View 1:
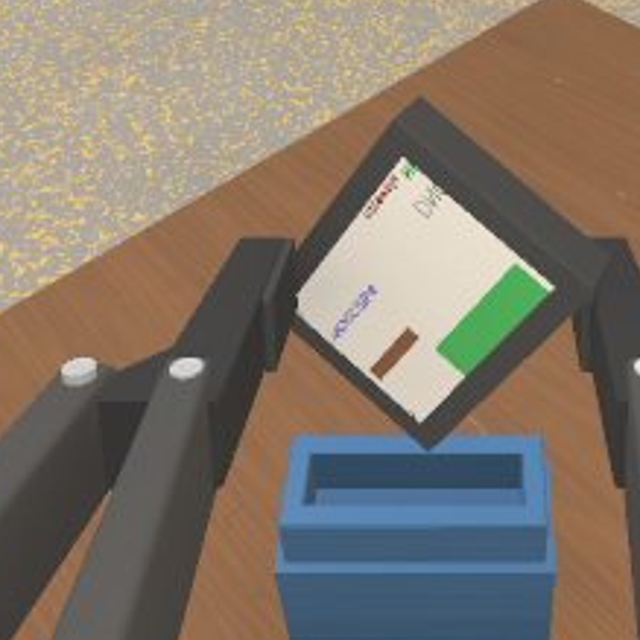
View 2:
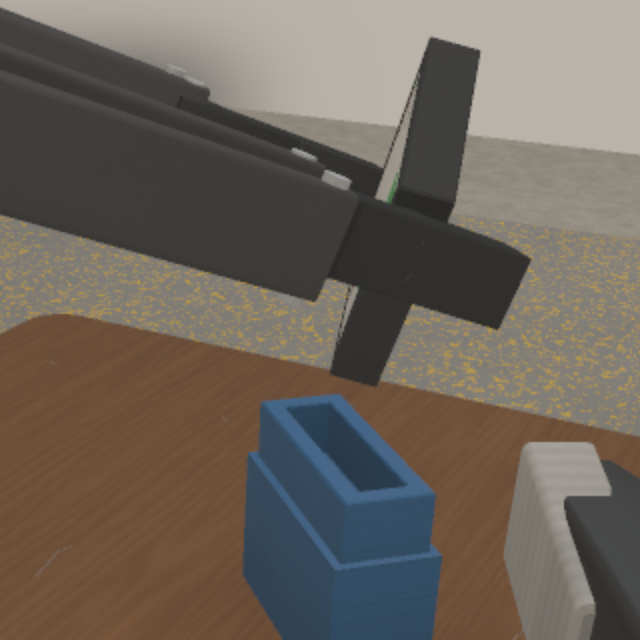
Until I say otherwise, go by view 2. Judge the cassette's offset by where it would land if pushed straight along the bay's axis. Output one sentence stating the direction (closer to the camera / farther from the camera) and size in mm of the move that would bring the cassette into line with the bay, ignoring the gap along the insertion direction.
Move it 13.7 mm closer to the camera.

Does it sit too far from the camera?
Yes.

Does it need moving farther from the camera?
No.

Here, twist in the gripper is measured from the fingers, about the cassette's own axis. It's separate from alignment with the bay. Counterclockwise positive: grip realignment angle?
+27°

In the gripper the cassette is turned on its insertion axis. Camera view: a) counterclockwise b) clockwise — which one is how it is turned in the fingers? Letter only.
b

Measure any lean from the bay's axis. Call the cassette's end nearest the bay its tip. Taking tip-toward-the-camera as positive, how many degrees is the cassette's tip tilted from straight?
-29 degrees

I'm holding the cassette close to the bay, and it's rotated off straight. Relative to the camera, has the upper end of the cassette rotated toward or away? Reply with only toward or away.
toward

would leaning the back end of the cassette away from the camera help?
yes

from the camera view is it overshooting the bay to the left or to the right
to the right

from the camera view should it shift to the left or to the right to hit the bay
to the left

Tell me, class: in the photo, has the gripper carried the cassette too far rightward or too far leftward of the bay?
It has carried it too far rightward.

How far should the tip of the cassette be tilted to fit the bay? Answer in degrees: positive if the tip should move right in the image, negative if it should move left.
+11°

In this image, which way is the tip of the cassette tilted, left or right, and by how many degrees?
Left, 11 degrees

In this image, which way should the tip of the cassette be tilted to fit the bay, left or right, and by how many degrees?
Right, 11 degrees

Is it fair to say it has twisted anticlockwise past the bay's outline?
No

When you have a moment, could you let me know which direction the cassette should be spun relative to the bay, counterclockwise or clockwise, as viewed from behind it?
Counterclockwise

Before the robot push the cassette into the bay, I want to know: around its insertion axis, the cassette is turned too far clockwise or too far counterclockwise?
Too far clockwise
